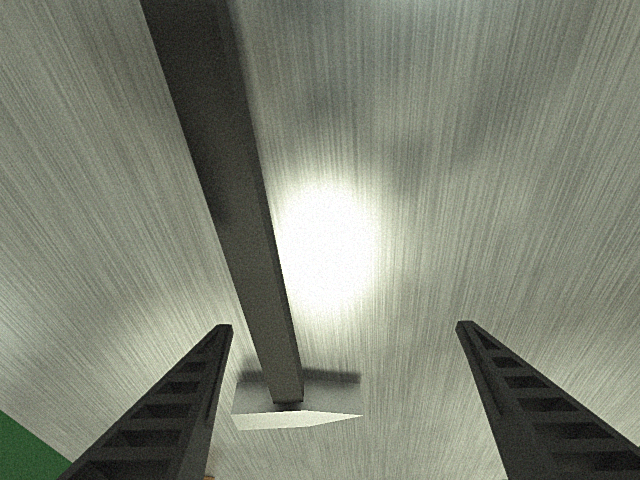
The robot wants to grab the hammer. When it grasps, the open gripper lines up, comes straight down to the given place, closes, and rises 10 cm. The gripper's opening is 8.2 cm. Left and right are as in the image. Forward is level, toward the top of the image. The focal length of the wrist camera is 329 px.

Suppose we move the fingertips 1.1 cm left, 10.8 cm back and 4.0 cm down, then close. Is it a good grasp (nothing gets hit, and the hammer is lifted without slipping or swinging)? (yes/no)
yes
